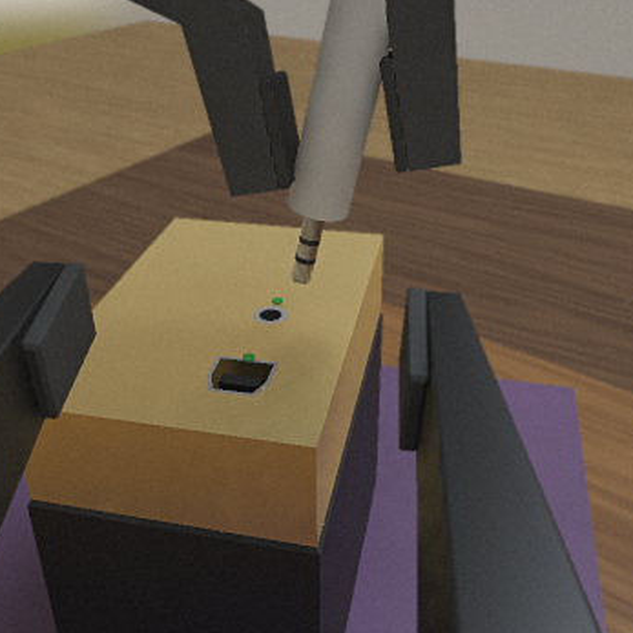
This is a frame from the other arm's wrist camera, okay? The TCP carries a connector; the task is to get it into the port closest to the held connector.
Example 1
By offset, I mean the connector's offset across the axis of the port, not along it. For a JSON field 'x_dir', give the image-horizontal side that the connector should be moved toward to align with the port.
left
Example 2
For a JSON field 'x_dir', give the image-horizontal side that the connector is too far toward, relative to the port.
right
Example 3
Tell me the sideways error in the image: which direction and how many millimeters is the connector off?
Right, 5 mm
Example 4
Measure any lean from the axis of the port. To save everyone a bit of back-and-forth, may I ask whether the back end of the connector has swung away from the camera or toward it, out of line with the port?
Toward
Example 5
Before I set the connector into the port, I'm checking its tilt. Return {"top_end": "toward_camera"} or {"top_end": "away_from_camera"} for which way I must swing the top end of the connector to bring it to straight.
{"top_end": "away_from_camera"}
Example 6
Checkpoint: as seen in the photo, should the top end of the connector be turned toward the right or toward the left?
left
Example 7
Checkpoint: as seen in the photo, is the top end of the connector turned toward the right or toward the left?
right
